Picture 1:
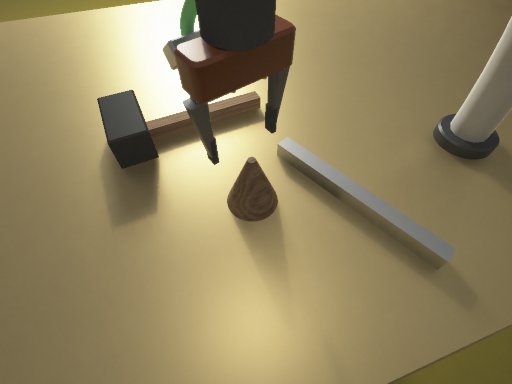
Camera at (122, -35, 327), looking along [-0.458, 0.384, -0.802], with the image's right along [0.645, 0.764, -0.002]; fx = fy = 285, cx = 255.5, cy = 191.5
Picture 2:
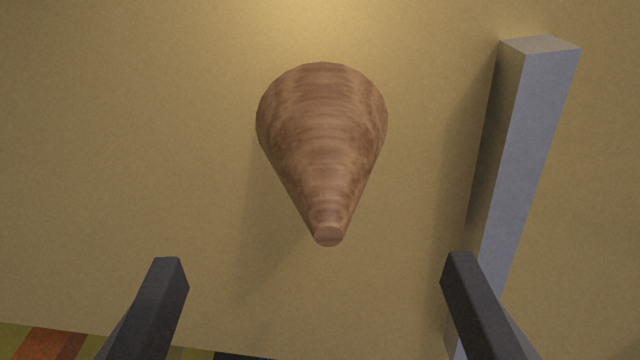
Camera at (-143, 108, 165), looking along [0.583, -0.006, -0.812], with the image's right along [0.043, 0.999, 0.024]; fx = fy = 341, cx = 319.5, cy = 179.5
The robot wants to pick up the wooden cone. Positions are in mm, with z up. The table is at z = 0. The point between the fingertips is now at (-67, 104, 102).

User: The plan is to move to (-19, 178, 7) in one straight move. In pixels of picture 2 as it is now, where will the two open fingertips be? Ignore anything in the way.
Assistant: (381, 189) and (502, 187)

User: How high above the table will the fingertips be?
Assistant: 7 mm

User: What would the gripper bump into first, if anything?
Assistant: The wooden cone

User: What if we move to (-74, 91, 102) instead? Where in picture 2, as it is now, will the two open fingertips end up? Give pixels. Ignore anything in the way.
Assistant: (128, 257) and (398, 252)

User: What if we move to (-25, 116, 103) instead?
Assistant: (251, 351) and (457, 346)
